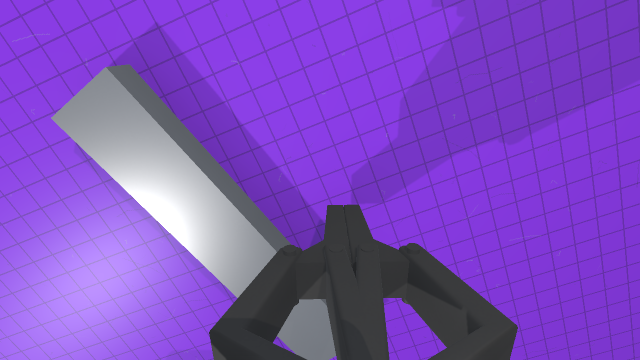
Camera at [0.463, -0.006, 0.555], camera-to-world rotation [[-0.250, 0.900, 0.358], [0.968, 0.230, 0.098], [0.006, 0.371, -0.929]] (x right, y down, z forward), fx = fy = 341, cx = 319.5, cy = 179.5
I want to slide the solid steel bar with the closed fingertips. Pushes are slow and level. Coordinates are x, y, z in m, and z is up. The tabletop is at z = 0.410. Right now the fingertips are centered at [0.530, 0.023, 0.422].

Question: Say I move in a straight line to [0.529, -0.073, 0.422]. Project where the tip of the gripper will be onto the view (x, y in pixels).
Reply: [121, 165]

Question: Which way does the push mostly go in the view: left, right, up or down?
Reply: left

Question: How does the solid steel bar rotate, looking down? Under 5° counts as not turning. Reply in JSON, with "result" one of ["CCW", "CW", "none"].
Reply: {"result": "CCW"}
